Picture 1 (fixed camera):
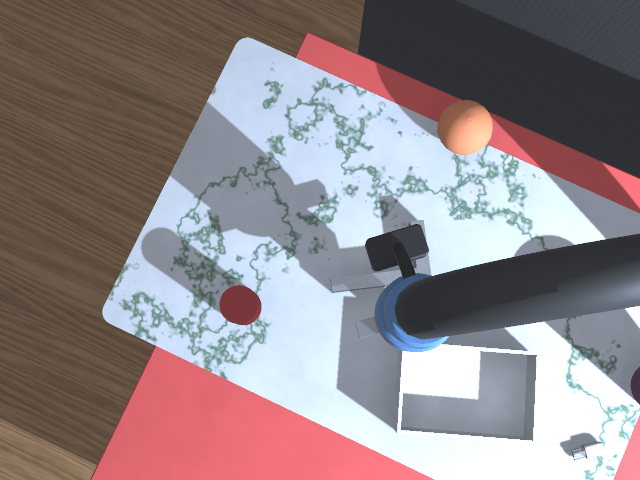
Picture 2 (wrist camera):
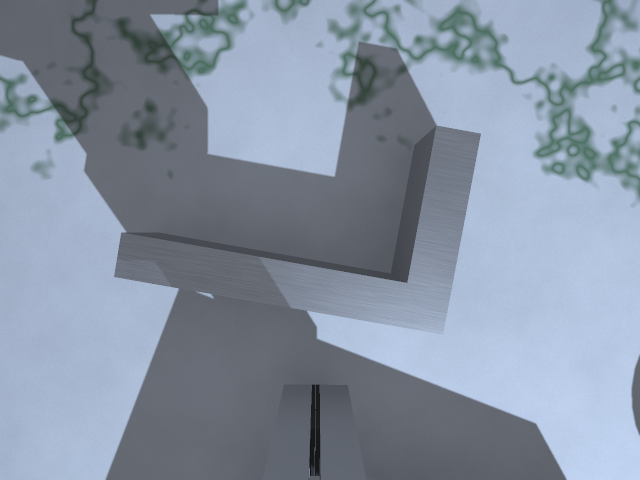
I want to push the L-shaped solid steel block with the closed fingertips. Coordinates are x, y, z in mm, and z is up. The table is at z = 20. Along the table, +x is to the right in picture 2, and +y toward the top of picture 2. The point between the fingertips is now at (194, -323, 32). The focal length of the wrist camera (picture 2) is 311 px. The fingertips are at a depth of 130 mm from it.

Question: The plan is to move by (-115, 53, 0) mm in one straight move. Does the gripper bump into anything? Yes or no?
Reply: No

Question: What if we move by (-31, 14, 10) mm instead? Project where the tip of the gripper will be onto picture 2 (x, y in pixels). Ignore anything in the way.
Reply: (234, 381)

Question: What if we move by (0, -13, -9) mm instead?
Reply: (315, 421)
